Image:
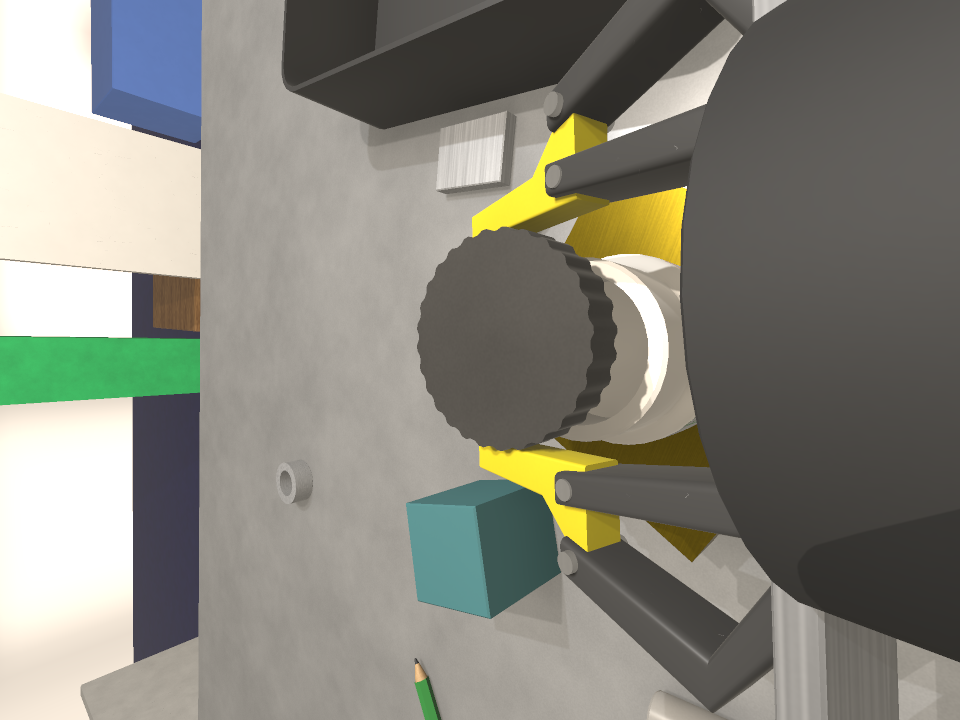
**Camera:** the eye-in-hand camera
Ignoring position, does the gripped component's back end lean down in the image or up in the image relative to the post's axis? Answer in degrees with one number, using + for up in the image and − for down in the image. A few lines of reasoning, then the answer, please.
Leading end at [519, 339]
10 mm back along its center line: [496, 340]
If it were straight, that would be at [495, 339]
The difference has a component of 1.0 px down in the image
At about 4.01 px/mm, that's 1.0 / 4.01 = 0.2 mm
Its back end leans asin(0.2 / 10) = 1° that way, so its leading end points up in the image
Final answer: -1
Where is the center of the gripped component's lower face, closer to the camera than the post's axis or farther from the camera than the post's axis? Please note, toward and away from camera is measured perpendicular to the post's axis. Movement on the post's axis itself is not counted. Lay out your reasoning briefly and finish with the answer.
Leading end at [519, 339], post at [574, 349]
Gap along the axis ≈ 11.8 mm
Pushed straight on, it lands at [544, 340]
Its miss has a component of 30.0 px farther from the camera
Scale that way ≈ 3.1 px/mm
Offset = 30.0 / 3.1 = 9.7 mm
Final answer: Farther
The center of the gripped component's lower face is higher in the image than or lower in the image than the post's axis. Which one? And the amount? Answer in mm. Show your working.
Leading end at [519, 339], post at [574, 349]
Gap along the axis ≈ 11.8 mm
Pushed straight on, it lands at [544, 340]
Its miss has a component of 9.7 px up in the image
Scale that way ≈ 3.61 px/mm
Offset = 9.7 / 3.61 = 2.7 mm
Final answer: Higher, 2.7 mm
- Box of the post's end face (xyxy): [505, 261, 662, 438]
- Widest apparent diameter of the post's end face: 177 px
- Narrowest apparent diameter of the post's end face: 156 px
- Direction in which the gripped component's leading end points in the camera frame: [0.64, -0.05, 0.76]
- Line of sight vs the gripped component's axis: 35°
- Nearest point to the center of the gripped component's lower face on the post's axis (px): [550, 350]
